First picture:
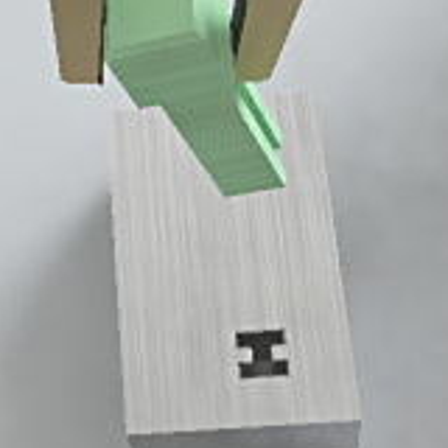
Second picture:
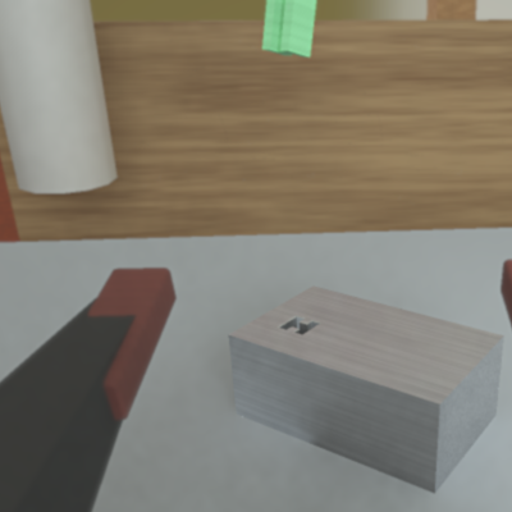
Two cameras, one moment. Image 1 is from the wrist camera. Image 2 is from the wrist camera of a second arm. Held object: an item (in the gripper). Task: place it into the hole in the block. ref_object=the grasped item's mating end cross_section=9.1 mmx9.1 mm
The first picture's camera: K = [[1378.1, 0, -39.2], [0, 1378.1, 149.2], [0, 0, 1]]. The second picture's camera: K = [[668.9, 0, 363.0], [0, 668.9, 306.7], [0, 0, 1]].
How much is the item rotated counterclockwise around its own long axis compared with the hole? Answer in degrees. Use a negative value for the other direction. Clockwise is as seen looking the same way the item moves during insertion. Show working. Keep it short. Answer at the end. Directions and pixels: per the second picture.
Across its lower end, its midline runs from [273, 52] to [299, 53]
Matched to the hole, that would run from [273, 52] to [299, 54]
So it's rolled about 2° clockwise
Answer: -2
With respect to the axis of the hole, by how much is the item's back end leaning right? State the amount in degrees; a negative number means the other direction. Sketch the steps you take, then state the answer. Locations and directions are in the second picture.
Lower end at [286, 53]
10 mm back along its center line: [290, 13]
If it were straight, that would be at [284, 12]
The difference has a component of 6.0 px right
At about 3.79 px/mm, that's 6.0 / 3.79 = 1.6 mm
Its back end leans asin(1.6 / 10) = 9° that way, so its lower end points left
Answer: +9
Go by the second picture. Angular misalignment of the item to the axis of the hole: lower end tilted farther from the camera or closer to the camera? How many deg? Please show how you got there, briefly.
If it were straight, the item would be seen about 85° from end-on
It's seen about 96° from end-on
Its back end leans 96 - 85 = 11° farther from the camera, so its lower end points closer to the camera
Answer: 11 degrees closer
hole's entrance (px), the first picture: [261, 353]
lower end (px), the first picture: [252, 164]
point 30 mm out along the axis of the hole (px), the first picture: [258, 297]
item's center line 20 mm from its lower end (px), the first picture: [213, 101]
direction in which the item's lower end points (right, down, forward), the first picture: [0.44, 0.43, 0.79]
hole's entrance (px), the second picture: [299, 324]
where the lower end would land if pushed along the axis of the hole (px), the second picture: [299, 325]
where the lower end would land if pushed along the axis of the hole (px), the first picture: [262, 353]
